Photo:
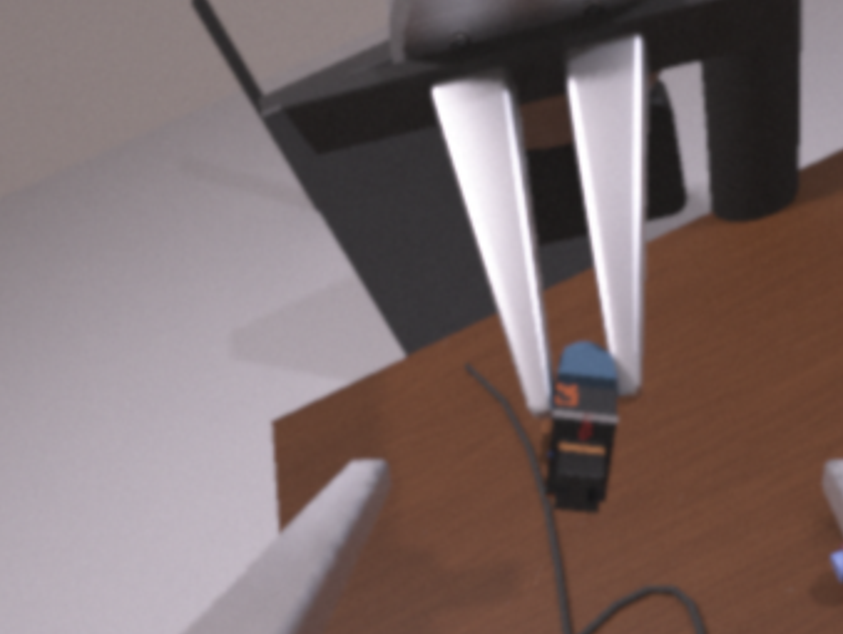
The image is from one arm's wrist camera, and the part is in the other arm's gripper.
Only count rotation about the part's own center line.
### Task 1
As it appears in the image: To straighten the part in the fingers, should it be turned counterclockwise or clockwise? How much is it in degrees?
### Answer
Counterclockwise, 20°
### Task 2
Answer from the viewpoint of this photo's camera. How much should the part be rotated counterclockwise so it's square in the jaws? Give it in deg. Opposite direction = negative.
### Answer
20
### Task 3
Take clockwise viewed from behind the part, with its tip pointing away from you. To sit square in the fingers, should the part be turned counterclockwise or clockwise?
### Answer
Clockwise
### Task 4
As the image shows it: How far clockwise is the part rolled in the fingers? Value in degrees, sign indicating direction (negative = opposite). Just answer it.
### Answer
20
